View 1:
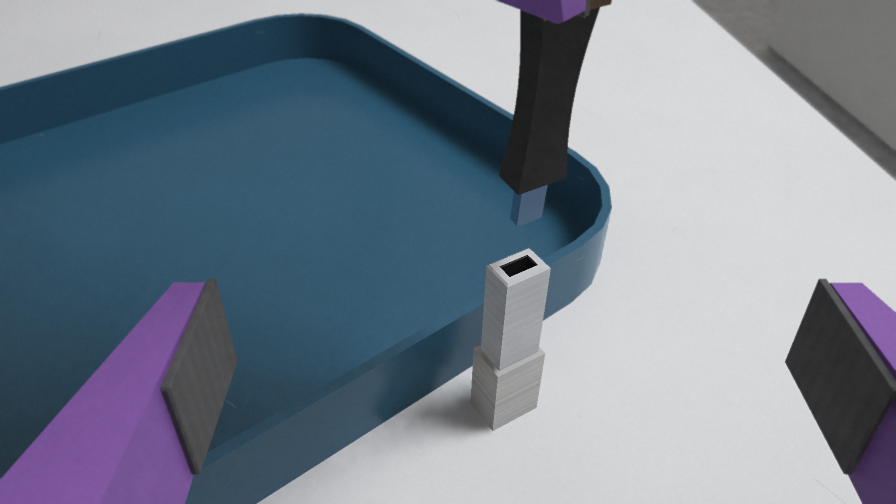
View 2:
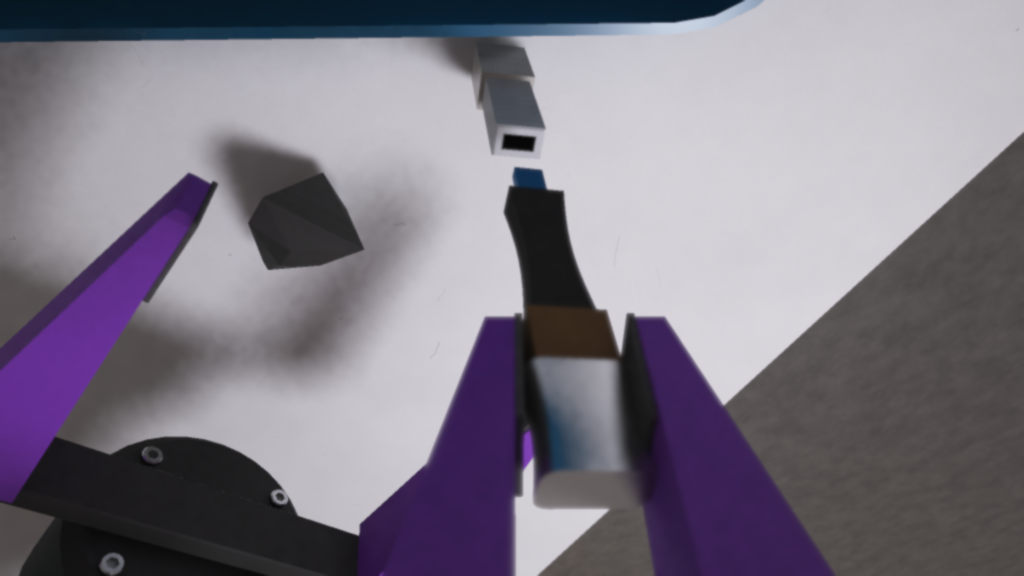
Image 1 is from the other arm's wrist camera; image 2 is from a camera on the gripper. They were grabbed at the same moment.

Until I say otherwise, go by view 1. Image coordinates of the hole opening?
(518, 265)
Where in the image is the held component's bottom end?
(525, 218)
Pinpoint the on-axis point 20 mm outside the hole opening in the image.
(528, 178)
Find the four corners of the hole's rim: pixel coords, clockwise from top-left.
(501, 266), (527, 255), (536, 264), (510, 275)
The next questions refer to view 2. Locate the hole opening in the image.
(518, 142)
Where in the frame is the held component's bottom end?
(527, 172)
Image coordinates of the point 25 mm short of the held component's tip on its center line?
(545, 258)
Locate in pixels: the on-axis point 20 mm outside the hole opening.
(532, 195)
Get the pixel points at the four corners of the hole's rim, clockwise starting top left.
(504, 134), (534, 137), (532, 150), (502, 148)
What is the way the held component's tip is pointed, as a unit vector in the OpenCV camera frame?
[-0.10, -0.68, 0.73]
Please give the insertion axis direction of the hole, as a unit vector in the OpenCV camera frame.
[-0.11, -0.63, 0.76]
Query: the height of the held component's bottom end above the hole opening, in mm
11 mm
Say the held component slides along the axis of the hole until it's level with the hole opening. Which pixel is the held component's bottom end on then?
(519, 144)
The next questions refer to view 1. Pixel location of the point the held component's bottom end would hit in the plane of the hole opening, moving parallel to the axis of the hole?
(520, 266)
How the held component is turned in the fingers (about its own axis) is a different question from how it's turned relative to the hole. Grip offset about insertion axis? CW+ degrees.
+10.6°
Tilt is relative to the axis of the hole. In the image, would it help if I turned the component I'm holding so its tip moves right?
Yes
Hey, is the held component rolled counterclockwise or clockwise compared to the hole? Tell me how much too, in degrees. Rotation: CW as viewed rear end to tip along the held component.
Clockwise, 1.3°
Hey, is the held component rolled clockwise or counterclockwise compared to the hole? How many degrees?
Clockwise, 1.3°
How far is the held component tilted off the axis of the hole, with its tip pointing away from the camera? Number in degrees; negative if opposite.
2.6
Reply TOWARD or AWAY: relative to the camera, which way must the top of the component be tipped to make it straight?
AWAY
